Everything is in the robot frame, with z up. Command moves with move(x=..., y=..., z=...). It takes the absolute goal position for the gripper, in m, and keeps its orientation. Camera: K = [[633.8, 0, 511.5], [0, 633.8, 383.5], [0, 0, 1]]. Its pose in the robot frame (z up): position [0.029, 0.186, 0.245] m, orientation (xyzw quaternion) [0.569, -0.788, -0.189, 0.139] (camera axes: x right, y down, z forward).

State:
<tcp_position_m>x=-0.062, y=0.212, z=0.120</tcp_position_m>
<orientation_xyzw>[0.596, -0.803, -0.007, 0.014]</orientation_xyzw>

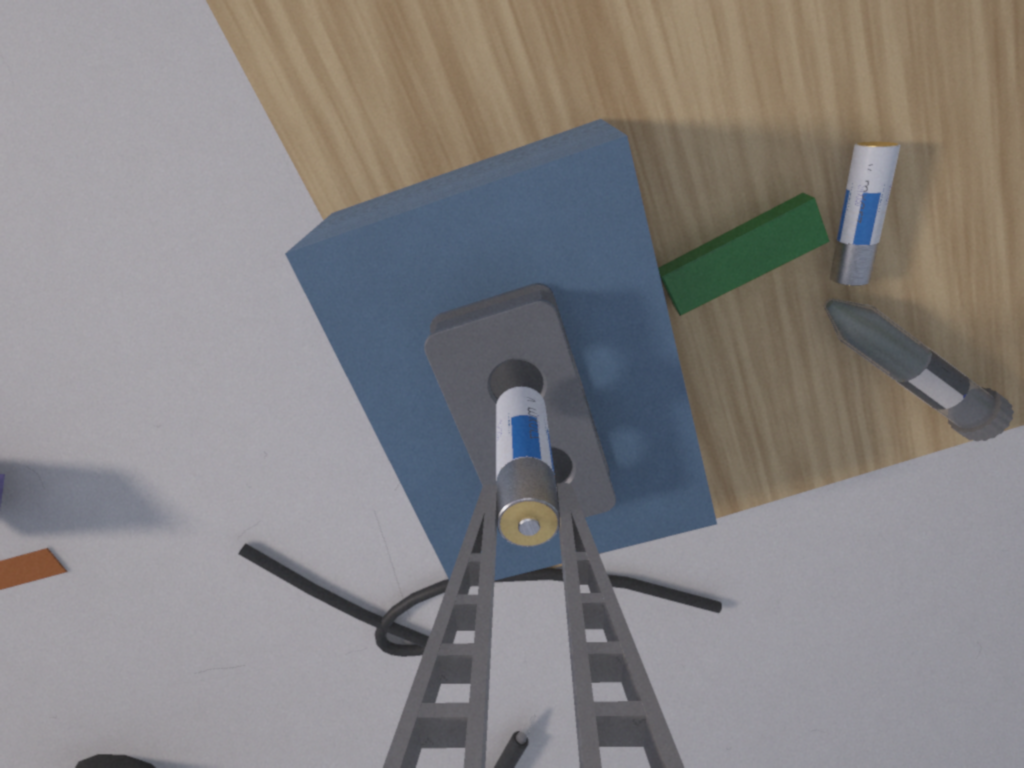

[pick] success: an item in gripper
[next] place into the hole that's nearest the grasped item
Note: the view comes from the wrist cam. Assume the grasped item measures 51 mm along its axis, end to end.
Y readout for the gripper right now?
0.212 m
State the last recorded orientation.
[0.596, -0.803, -0.007, 0.014]
